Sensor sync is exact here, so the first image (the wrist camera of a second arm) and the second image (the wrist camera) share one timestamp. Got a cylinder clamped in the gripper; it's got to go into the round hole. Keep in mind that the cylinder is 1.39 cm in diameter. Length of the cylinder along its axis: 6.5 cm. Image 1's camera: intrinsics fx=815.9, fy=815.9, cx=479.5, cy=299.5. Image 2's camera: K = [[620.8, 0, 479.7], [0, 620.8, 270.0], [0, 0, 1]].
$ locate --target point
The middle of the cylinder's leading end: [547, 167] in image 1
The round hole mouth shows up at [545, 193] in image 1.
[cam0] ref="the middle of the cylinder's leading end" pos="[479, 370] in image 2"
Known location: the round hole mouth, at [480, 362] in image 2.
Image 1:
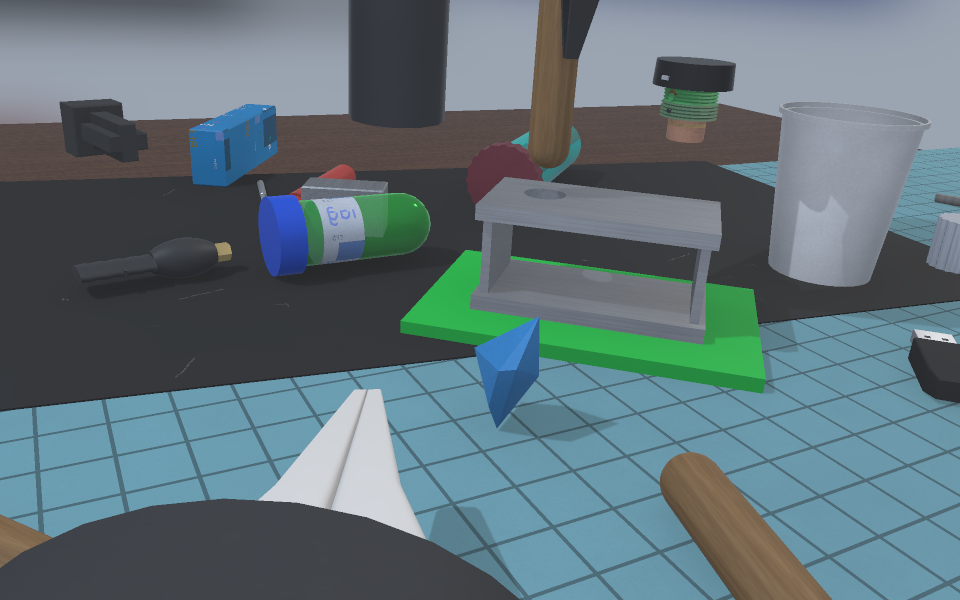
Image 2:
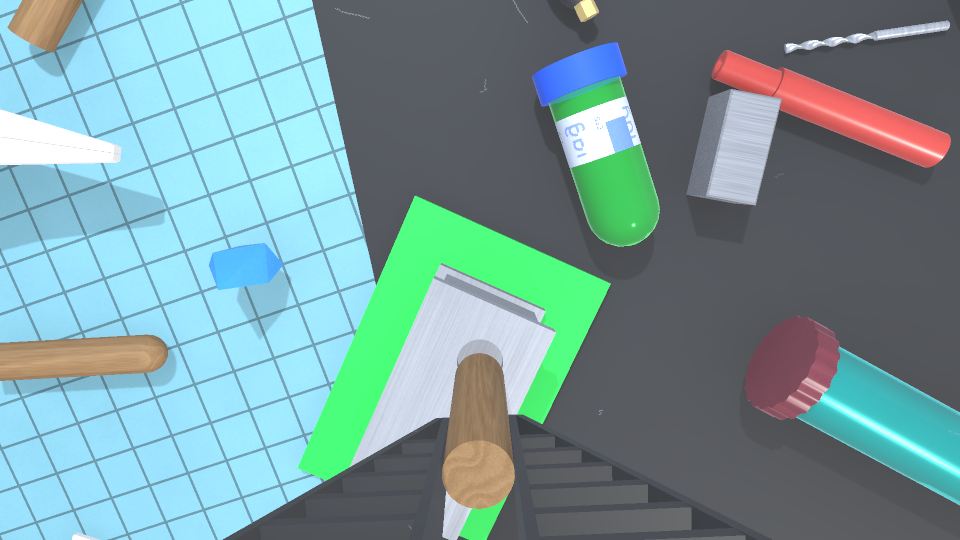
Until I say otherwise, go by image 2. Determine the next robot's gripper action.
It's lined up and straight, so guide it straight in.
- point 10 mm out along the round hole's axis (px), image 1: [547, 164]
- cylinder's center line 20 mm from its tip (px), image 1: [552, 107]
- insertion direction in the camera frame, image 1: [-0.06, 0.93, 0.38]
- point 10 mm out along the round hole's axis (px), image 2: [479, 372]
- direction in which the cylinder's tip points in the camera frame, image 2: [0.00, -0.14, 0.99]
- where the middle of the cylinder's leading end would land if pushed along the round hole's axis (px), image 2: [479, 361]
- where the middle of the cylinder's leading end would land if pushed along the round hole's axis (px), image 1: [544, 194]
